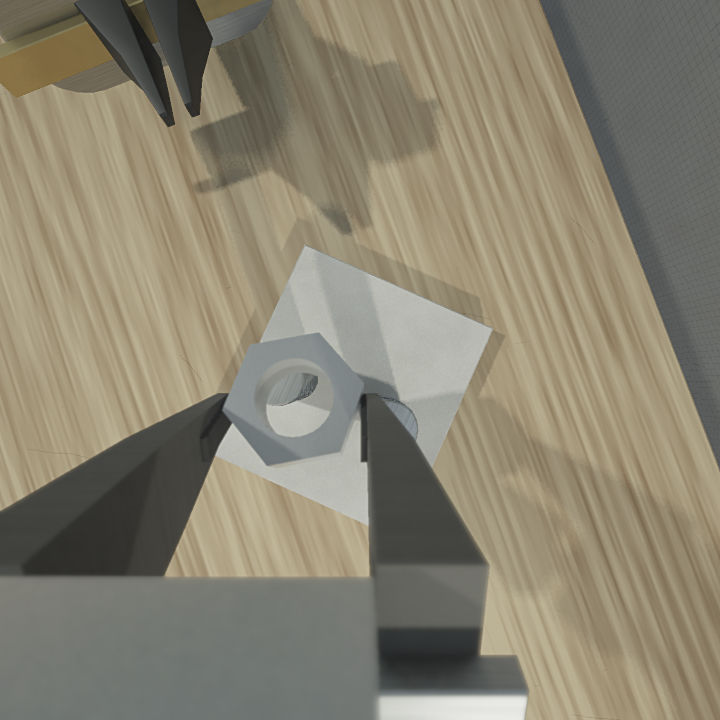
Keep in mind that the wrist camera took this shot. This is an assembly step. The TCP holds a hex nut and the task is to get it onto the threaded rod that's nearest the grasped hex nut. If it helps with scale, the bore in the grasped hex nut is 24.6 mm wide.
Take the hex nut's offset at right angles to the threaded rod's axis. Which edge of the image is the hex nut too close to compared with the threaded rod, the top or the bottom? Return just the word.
bottom
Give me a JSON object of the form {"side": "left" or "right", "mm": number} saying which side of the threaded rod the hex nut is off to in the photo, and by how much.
{"side": "right", "mm": 13.8}
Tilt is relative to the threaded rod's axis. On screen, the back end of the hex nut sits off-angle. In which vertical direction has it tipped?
Up
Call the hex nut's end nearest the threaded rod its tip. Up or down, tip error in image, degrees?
Down 12°
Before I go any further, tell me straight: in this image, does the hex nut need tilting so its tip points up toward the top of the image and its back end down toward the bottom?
Yes
